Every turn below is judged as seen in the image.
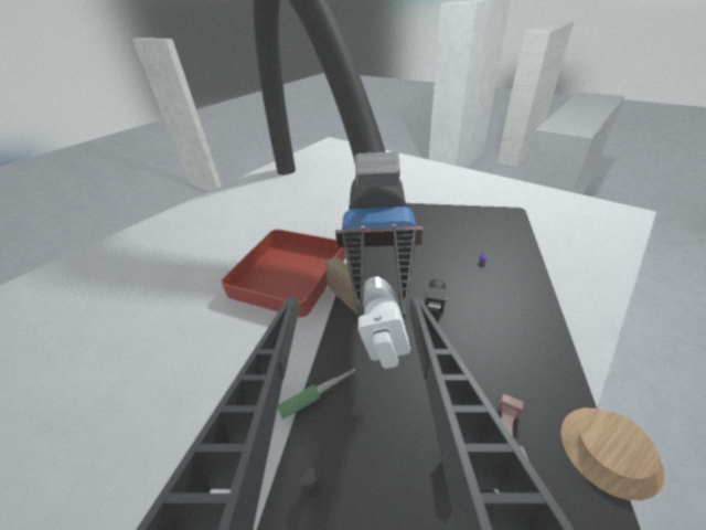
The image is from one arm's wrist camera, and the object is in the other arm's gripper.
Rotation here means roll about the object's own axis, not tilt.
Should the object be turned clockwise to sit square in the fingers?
yes

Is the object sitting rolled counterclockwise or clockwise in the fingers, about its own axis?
counterclockwise
